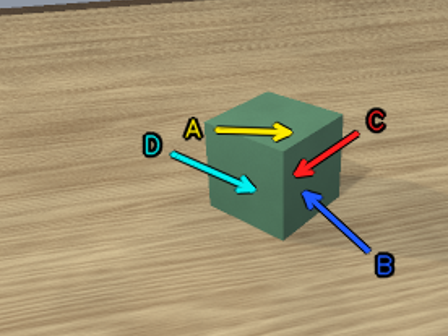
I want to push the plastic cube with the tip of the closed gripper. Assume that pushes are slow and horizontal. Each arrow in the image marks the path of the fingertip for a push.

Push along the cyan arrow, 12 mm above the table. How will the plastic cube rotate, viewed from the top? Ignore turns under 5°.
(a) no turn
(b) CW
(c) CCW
c
